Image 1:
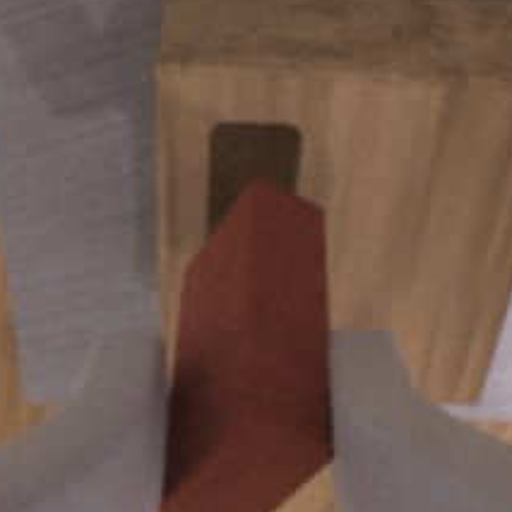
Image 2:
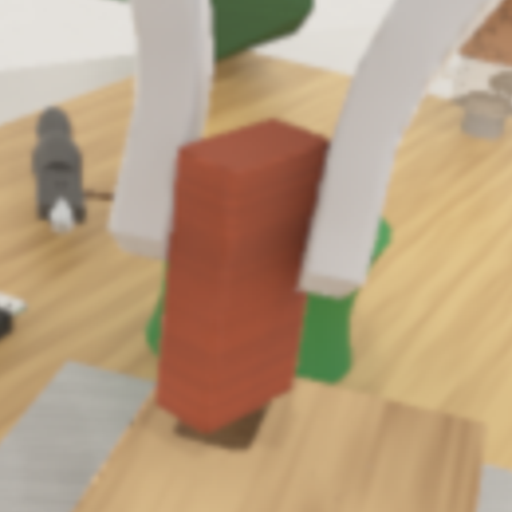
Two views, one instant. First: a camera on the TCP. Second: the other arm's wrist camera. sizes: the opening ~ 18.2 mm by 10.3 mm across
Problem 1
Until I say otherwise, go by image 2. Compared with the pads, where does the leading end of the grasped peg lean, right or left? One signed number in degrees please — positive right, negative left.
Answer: 3
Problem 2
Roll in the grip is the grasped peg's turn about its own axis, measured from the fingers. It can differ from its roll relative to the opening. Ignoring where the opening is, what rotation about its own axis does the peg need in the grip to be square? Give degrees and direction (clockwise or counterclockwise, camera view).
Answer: 32° counterclockwise
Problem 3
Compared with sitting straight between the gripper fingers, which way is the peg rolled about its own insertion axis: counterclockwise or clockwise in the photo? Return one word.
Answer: clockwise
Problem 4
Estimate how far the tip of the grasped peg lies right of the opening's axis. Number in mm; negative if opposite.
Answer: 0
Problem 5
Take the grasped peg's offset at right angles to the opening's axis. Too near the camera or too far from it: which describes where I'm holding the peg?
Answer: Too near the camera.
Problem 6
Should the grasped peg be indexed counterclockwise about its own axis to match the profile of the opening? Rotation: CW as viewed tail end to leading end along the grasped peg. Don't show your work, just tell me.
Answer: yes
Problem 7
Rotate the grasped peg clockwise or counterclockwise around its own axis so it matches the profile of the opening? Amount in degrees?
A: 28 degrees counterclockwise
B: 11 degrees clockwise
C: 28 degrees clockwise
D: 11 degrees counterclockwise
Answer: A
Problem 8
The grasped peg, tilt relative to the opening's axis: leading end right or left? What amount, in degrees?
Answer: right, 2 degrees
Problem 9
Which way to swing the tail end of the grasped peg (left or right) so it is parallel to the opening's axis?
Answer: right
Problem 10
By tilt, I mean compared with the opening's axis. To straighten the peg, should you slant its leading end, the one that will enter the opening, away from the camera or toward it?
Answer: toward
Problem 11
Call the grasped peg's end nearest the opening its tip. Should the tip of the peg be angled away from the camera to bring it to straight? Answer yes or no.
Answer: no
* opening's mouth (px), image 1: (252,191)
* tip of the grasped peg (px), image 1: (252,243)
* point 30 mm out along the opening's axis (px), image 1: (254,377)
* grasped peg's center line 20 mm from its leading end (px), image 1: (246,372)
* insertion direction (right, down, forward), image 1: [0.02, -0.68, 0.74]
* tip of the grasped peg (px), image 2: (224,397)
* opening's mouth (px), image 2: (225,411)
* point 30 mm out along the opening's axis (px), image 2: (261,197)
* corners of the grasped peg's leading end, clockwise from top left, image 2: (149,404), (241,360), (297,390), (205,437)
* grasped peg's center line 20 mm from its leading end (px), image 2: (242,254)
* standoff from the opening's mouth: 4 mm
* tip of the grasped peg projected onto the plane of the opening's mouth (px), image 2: (219,426)
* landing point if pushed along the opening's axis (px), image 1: (252,220)
